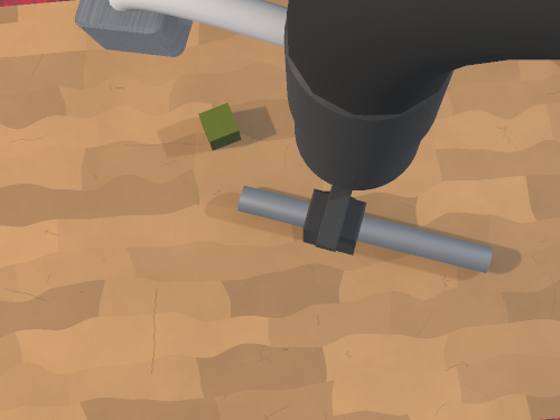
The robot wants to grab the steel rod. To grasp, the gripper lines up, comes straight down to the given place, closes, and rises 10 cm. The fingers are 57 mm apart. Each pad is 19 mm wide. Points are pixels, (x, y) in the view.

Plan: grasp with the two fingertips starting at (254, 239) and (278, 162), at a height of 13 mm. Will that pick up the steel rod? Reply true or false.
false
